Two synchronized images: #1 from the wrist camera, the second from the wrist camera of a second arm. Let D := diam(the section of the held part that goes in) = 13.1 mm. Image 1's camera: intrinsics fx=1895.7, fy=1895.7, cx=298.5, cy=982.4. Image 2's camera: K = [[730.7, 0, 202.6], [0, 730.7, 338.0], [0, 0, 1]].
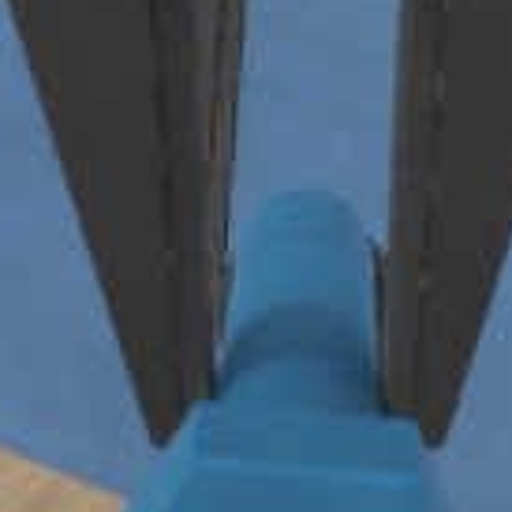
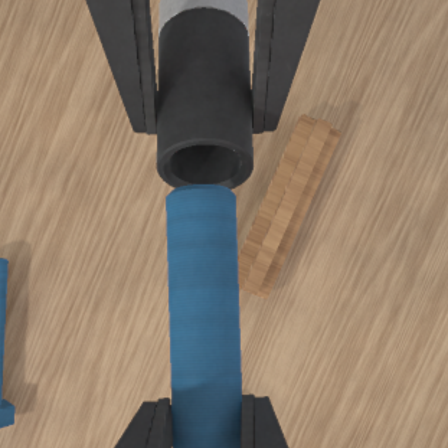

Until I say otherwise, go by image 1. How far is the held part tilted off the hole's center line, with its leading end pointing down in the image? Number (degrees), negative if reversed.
-18
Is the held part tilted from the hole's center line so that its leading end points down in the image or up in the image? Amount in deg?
18° up
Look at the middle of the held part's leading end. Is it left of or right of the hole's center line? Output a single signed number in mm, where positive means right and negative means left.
-0.4
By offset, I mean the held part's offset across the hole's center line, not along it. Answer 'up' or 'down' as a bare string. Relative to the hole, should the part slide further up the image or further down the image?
down
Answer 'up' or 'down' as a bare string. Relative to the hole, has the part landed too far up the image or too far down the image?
up
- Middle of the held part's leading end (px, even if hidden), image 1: (304, 256)
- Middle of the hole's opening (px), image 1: (308, 313)
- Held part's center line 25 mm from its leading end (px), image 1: (300, 341)
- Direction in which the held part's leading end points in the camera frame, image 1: [0.01, -0.60, 0.80]
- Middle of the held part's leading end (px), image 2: (200, 191)
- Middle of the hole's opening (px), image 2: (205, 169)
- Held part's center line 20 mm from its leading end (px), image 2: (203, 298)
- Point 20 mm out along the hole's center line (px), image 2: (206, 260)
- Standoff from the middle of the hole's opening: 8.1 mm
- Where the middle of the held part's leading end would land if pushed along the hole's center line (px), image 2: (200, 154)
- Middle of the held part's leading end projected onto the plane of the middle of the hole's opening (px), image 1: (304, 260)
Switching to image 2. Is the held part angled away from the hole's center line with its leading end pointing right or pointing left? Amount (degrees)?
1° left
